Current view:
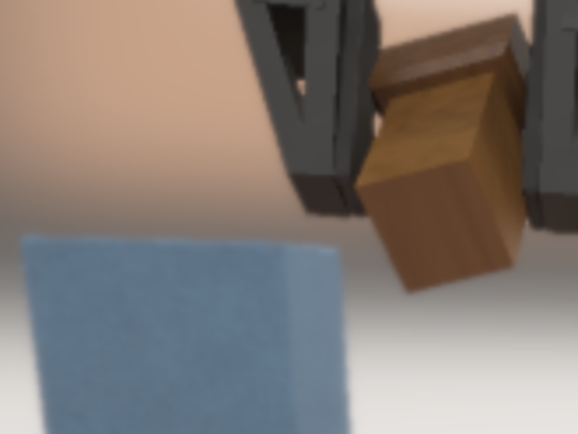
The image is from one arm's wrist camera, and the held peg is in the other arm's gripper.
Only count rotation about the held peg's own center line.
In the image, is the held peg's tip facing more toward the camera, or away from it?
Toward
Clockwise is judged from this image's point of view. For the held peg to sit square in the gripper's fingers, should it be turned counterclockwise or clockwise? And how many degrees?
Clockwise, 19°
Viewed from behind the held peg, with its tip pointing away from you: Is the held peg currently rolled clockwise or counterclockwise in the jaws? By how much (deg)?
Clockwise, 19°
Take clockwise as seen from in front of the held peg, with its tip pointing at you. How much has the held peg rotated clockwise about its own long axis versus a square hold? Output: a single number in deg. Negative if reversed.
-19
